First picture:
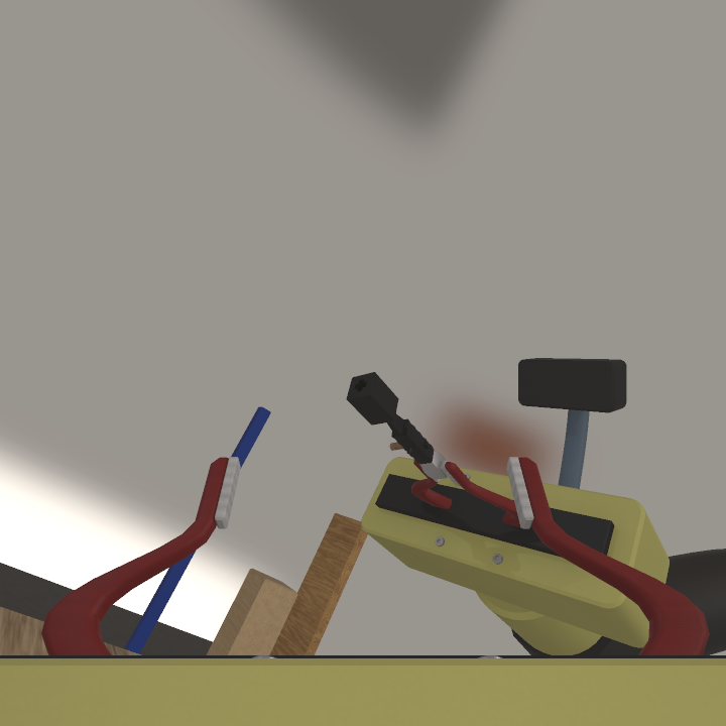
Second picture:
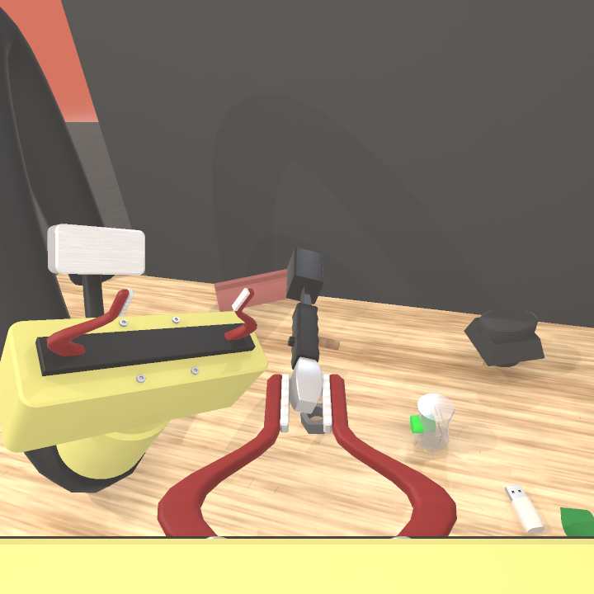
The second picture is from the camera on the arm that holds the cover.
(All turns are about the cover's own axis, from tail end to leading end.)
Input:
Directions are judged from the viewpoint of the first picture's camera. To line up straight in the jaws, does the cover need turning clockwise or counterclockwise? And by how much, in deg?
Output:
17.0° clockwise
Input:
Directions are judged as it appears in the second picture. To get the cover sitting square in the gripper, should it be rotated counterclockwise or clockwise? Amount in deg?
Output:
17.0° counterclockwise
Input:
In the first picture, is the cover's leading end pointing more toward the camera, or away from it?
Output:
toward
